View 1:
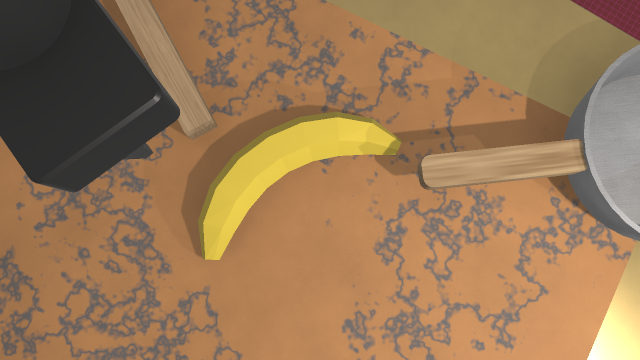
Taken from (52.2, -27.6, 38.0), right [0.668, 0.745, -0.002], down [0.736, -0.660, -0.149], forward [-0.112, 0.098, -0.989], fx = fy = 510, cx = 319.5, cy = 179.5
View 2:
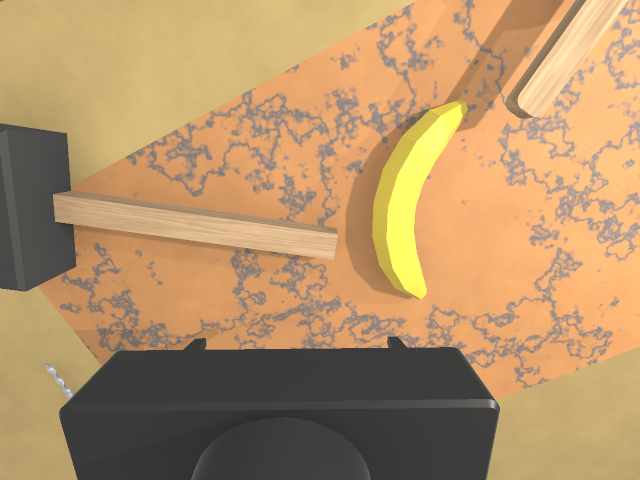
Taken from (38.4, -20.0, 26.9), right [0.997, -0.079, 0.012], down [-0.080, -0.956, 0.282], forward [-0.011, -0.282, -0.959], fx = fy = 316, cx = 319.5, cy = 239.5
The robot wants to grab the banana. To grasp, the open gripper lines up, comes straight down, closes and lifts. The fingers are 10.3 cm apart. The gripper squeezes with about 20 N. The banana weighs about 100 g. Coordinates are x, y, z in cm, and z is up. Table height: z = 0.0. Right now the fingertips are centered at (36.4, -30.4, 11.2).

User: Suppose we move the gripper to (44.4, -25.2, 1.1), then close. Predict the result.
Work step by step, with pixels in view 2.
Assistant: Open fingertips: (331, 206) and (456, 205)
Their height above the table: 1.1 cm
Way in: clear.
The fingers overlap it by 1.9 cm from their tips.
Width at the pads: 3.4 cm
Once gripped, the pads press on it about 5° from head-on.
Weight: about 100 g
Center of mass: (406, 206), 0.8 cm horizontally from the middle of where it's gripped
The pads can hold that.
Answer: It's held firmly, and lifts cleanly.
